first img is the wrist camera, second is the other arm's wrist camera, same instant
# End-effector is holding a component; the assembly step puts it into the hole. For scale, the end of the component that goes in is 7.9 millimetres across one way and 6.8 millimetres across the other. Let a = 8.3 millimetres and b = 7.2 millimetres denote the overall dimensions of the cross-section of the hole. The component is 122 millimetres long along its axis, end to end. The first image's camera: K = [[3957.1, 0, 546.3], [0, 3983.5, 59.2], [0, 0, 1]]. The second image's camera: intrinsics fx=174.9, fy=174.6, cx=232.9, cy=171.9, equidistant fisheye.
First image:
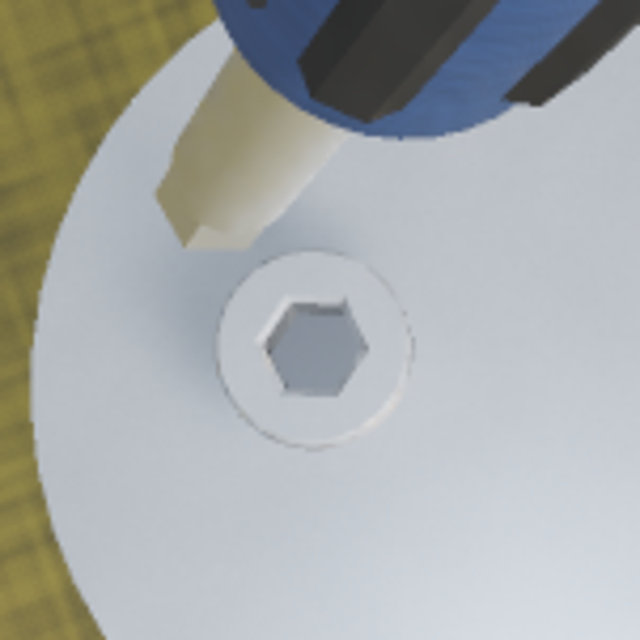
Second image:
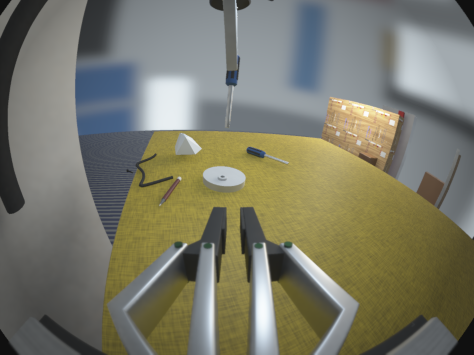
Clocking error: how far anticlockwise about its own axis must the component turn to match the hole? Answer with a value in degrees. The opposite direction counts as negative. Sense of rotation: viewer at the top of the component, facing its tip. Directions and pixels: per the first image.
-3
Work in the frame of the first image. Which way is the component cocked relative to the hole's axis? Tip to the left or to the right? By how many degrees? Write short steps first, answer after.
Tip at (214, 197)
50 mm back along its center line: (333, 34)
If it were straight, that would be at (125, 58)
The difference has a component of 205.1 px to the right
At about 19.5 px/mm, that's 205.1 / 19.5 = 10.5 mm
Its top leans asin(10.5 / 50) = 12° that way, so its tip points to the left
Answer: 12 deg left
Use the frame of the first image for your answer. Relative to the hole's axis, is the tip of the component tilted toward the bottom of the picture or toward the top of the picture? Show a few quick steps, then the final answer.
Tip at (214, 197)
50 mm back along its center line: (333, 34)
If it were straight, that would be at (125, 58)
The difference has a component of 27.8 px toward the top of the picture
At about 19.33 px/mm, that's 27.8 / 19.33 = 1.4 mm
Its top leans asin(1.4 / 50) = 2° that way, so its tip points toward the bottom of the picture
Answer: Down
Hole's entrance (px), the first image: (311, 345)
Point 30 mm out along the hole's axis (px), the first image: (285, 305)
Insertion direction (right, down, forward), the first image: [0.01, 0.17, 0.98]
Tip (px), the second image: (227, 127)
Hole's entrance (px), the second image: (222, 176)
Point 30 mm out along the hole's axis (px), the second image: (224, 160)
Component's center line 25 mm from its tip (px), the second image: (228, 112)
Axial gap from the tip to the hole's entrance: 85.5 mm
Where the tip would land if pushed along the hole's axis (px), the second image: (222, 176)
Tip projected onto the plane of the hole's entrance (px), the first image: (306, 339)
